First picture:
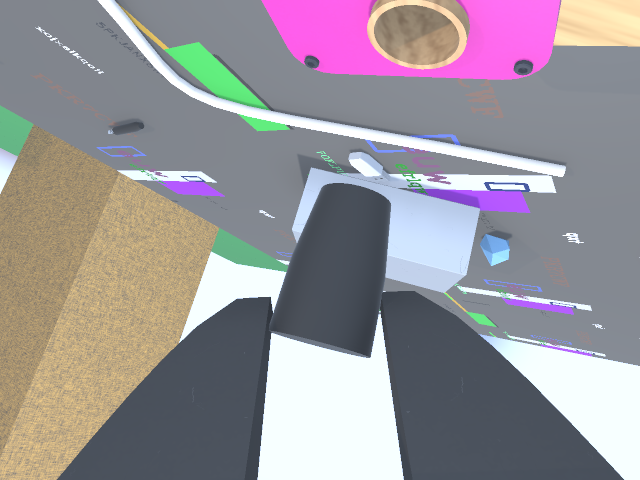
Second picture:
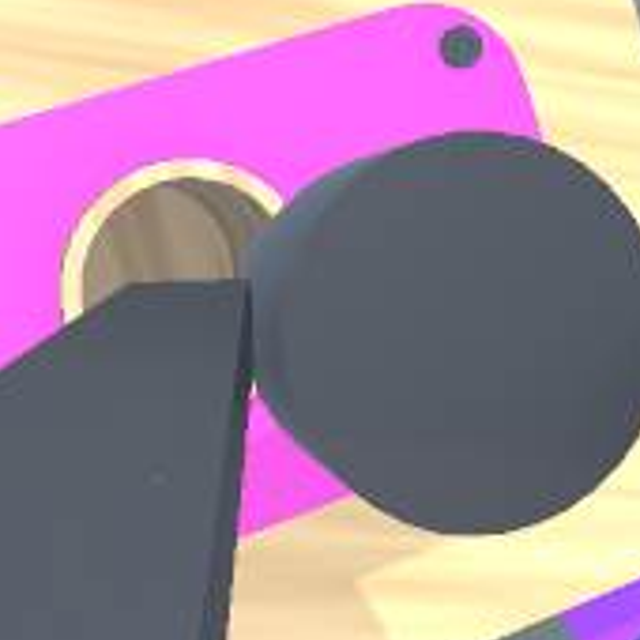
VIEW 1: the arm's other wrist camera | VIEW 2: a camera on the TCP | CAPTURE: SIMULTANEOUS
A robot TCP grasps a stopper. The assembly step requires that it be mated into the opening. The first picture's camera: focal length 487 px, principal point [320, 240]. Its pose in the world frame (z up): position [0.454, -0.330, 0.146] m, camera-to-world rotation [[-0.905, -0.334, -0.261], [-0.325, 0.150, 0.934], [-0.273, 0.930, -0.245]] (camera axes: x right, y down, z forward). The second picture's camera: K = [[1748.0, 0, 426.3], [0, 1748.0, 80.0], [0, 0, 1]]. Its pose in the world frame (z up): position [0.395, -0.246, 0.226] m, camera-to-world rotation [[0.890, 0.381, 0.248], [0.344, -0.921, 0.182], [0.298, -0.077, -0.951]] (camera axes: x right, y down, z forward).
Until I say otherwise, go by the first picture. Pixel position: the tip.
[355, 198]

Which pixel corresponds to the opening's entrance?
[415, 37]

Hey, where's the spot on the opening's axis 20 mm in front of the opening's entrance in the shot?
[394, 114]

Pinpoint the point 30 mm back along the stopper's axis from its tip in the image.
[318, 343]

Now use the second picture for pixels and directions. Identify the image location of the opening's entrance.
[190, 286]

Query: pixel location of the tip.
[342, 304]

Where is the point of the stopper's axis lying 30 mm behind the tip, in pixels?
[479, 330]

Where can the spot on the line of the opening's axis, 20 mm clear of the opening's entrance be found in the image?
[234, 295]

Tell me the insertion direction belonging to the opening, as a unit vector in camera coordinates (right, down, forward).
[-0.30, 0.08, 0.95]

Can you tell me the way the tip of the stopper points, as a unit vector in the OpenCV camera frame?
[-0.28, 0.08, 0.96]

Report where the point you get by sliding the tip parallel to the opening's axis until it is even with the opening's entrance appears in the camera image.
[226, 283]

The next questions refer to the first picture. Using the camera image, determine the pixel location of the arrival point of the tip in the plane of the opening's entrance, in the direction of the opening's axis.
[401, 34]

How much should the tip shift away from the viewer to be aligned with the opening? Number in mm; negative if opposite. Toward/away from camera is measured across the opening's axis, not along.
-0.3

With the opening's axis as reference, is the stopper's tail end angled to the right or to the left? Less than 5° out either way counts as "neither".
neither

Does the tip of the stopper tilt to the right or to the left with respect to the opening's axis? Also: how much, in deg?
left, 1°

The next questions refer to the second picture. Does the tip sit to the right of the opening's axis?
yes

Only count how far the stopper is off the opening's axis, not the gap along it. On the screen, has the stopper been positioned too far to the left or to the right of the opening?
It has been positioned too far to the right.
